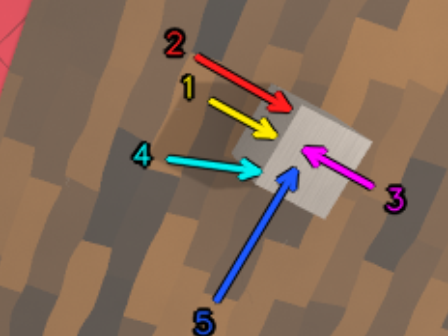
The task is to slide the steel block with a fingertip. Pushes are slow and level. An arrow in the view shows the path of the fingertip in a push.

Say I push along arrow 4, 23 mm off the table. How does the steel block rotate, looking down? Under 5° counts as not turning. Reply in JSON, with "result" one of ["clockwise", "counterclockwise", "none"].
{"result": "counterclockwise"}
